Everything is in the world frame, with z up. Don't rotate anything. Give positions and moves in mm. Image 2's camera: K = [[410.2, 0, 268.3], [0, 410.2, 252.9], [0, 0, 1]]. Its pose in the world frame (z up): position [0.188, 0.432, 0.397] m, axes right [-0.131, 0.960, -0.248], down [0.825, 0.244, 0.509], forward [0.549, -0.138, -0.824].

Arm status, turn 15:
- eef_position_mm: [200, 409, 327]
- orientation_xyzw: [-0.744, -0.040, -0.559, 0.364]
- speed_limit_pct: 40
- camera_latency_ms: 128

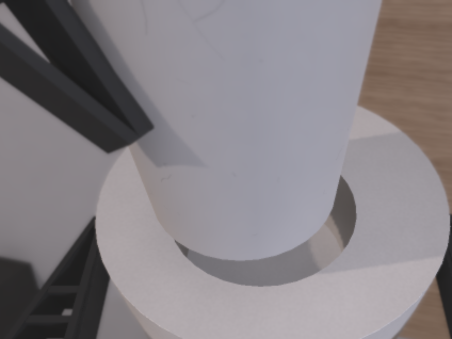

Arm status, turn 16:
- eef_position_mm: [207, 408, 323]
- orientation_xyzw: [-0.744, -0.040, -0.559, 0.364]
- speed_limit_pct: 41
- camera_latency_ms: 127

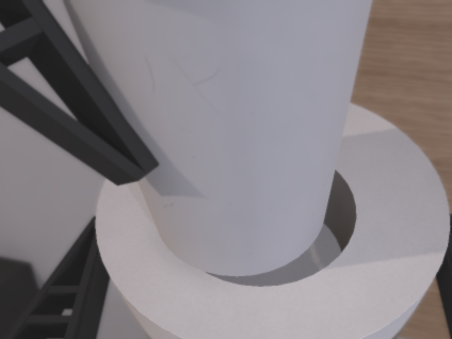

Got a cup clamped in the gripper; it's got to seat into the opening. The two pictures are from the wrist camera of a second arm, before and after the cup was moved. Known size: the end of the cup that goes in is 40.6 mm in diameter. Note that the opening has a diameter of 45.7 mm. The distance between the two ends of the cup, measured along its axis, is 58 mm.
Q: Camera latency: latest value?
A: 127 ms

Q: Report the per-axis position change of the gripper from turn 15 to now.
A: [7, -1, -4]

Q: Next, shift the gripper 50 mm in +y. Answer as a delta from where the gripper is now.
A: [0, 50, 0]
